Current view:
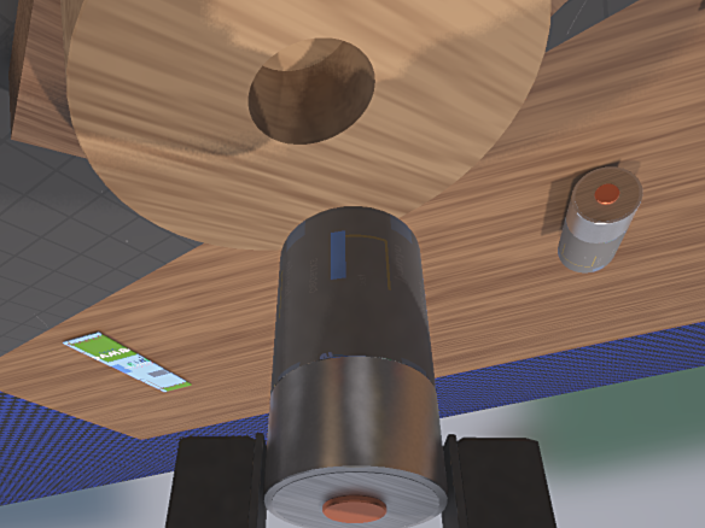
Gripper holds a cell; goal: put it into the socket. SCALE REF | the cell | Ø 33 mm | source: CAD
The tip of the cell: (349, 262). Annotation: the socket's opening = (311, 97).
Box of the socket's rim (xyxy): [248, 37, 375, 144]
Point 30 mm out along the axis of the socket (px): (332, 195)
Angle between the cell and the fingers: 0°
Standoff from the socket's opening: 49.5 mm
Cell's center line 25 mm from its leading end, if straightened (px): (369, 360)
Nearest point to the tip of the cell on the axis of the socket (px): (346, 264)
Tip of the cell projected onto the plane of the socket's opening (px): (313, 94)

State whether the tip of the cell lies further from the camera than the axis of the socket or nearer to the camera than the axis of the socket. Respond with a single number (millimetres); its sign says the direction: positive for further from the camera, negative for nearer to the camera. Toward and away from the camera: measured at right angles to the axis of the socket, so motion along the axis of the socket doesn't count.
-0.8

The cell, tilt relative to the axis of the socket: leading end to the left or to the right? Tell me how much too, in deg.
8° right

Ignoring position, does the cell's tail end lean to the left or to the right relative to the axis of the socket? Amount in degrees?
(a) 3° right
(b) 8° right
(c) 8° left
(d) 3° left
c

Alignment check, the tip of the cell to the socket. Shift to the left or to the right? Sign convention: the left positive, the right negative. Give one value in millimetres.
0.7

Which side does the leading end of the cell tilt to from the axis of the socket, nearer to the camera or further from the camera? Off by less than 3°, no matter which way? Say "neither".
Further

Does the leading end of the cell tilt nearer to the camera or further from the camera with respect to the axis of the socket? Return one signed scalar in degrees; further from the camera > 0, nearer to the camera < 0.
18
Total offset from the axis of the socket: 1.0 mm
